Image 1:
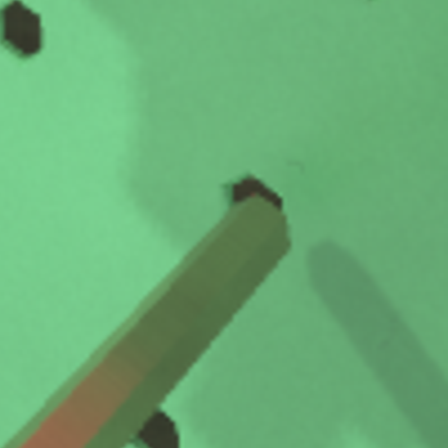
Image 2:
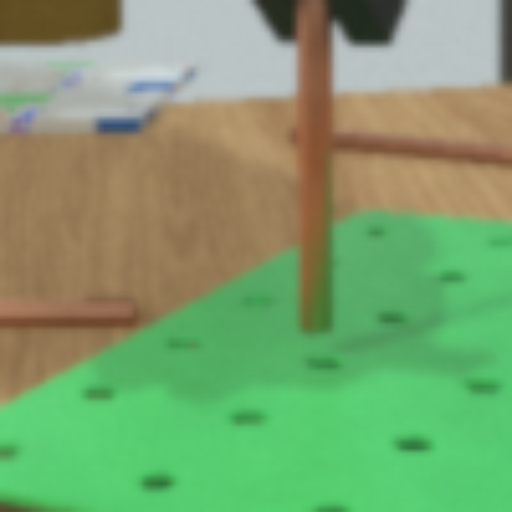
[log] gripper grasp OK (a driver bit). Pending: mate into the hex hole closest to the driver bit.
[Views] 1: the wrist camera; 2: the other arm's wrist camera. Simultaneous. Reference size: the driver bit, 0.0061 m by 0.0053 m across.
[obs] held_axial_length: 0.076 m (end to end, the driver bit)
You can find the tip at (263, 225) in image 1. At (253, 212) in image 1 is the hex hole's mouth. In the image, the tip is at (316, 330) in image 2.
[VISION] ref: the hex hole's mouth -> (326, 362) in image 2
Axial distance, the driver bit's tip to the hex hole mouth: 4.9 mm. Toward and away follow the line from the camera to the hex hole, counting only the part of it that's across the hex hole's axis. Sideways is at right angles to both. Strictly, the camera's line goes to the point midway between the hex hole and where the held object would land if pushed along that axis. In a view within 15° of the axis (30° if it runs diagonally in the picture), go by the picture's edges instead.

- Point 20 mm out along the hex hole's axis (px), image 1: (152, 304)
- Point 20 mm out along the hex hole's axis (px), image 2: (322, 252)
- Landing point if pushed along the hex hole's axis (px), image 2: (316, 356)
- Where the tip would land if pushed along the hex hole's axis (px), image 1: (284, 204)
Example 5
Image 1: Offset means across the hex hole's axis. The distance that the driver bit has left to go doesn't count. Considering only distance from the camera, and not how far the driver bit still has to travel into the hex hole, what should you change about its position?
Move it farther from the camera
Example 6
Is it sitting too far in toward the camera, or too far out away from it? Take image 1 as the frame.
Too far in toward the camera
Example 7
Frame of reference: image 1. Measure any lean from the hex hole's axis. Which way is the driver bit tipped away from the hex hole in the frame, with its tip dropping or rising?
rising
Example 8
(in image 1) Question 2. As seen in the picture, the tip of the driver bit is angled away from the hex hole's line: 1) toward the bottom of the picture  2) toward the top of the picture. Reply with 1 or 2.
2
